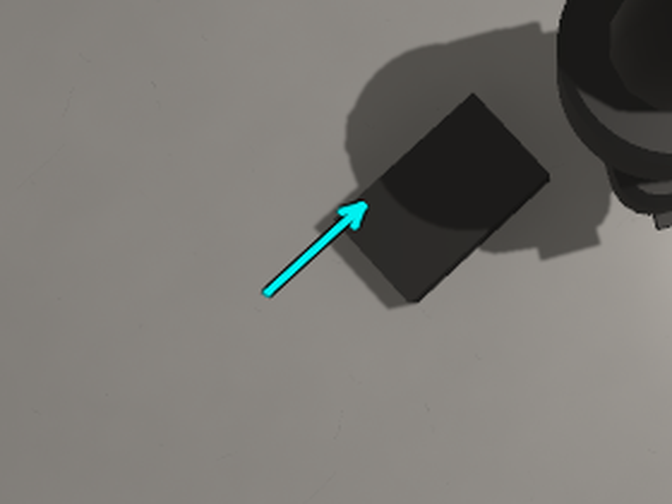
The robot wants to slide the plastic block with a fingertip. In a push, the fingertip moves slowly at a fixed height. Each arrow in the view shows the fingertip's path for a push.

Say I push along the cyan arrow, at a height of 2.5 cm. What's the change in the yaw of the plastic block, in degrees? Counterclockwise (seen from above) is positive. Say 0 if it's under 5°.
-13
